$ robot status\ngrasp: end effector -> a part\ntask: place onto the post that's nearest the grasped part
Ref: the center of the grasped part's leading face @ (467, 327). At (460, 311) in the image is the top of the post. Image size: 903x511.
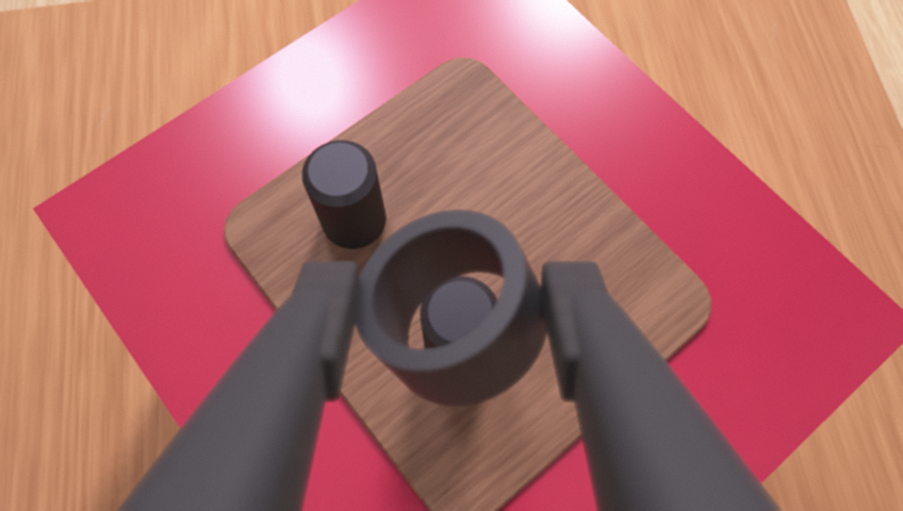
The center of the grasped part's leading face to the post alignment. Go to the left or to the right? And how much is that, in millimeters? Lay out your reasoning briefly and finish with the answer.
Bottom at (467, 327), post at (460, 311)
Gap along the axis ≈ 38.3 mm
Pushed straight on, it lands at (463, 373)
Its miss has a component of 3.0 px to the right
Scale that way ≈ 4.51 px/mm
Offset = 3.0 / 4.51 = 0.7 mm
=> left, 0.7 mm
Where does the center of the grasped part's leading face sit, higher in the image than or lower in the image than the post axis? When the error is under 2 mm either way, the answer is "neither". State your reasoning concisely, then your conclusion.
Bottom at (467, 327), post at (460, 311)
Gap along the axis ≈ 38.3 mm
Pushed straight on, it lands at (463, 373)
Its miss has a component of 62.2 px toward the bottom of the picture
Scale that way ≈ 4.41 px/mm
Offset = 62.2 / 4.41 = 14.1 mm
=> lower
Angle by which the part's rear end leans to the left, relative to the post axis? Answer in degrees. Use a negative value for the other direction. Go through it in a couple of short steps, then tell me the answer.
Bottom at (467, 327)
10 mm back along its center line: (446, 298)
If it were straight, that would be at (468, 310)
The difference has a component of 22.3 px to the left
At about 6.43 px/mm, that's 22.3 / 6.43 = 3.5 mm
Its rear end leans asin(3.5 / 10) = 20° that way, so its bottom points to the right
=> 20
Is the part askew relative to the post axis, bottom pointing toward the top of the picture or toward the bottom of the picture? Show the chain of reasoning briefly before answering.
Bottom at (467, 327)
10 mm back along its center line: (446, 298)
If it were straight, that would be at (468, 310)
The difference has a component of 13.5 px toward the top of the picture
At about 6.16 px/mm, that's 13.5 / 6.16 = 2.2 mm
Its rear end leans asin(2.2 / 10) = 13° that way, so its bottom points toward the bottom of the picture
=> down
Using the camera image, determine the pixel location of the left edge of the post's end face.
(428, 311)
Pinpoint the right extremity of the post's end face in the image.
(492, 311)
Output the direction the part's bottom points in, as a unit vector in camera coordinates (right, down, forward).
[0.35, 0.53, 0.77]
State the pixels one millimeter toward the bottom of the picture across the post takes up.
4.3
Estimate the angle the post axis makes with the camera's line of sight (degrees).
16 degrees
